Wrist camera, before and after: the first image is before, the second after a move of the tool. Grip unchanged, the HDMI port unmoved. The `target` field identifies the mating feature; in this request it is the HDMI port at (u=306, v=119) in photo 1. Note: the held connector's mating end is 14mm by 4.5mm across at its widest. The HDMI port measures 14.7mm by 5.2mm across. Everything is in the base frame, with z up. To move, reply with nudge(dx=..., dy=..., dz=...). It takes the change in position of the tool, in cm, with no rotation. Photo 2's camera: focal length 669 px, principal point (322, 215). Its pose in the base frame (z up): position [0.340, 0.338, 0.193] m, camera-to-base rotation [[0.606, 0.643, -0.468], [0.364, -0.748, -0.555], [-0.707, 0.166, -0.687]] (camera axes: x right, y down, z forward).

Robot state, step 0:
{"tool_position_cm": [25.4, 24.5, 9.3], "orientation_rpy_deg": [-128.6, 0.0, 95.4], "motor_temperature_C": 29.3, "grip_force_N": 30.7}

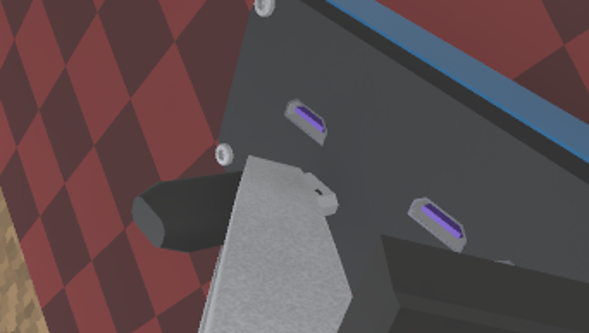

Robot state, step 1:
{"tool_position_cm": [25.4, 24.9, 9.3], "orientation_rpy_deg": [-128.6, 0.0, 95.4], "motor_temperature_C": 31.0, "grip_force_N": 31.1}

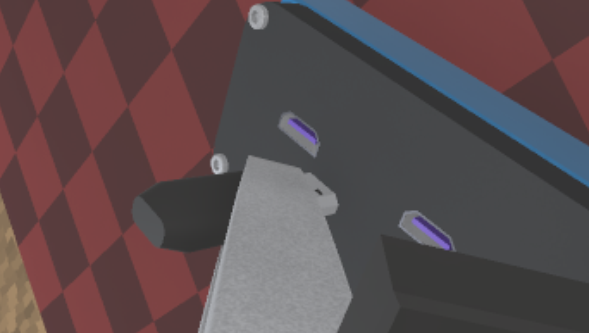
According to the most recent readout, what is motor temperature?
31.0 C
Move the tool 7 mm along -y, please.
nudge(dx=0.0, dy=-0.7, dz=0.0)
